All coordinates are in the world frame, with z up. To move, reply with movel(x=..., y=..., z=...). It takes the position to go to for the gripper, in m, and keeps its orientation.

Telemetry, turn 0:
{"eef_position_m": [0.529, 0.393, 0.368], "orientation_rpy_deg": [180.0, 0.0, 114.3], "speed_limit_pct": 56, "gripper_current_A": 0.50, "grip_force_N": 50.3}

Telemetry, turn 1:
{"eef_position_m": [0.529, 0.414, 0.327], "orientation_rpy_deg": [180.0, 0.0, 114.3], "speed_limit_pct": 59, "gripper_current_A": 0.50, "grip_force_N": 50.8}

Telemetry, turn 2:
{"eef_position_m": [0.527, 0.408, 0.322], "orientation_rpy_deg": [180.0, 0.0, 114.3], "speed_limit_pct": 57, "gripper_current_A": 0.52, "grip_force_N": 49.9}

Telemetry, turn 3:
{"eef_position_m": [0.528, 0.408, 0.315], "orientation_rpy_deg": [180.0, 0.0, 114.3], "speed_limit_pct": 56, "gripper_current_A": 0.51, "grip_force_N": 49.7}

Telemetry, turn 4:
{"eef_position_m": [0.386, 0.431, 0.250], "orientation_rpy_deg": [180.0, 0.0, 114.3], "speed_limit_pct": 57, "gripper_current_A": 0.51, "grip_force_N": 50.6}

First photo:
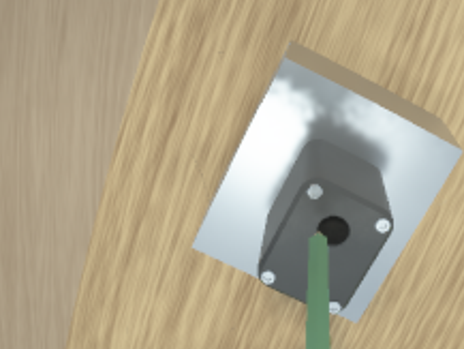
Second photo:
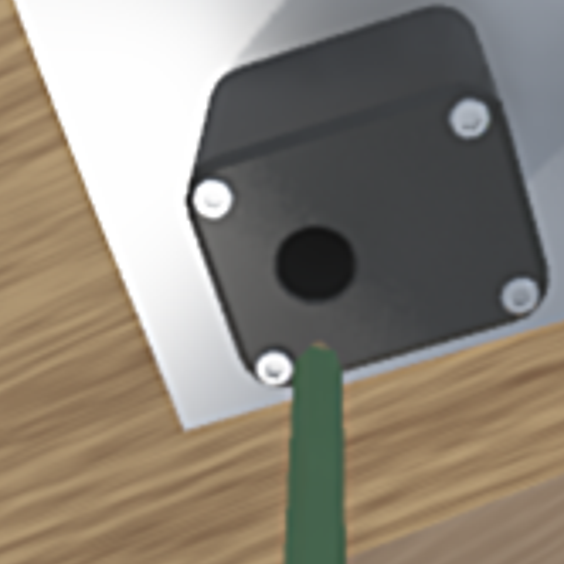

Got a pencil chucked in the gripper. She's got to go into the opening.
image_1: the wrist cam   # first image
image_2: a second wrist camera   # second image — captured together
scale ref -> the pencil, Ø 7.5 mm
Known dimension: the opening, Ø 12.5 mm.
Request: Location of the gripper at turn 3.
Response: [0.528, 0.408, 0.315]
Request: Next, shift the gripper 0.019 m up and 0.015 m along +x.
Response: movel(x=0.401, y=0.431, z=0.269)
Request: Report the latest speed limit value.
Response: 57%
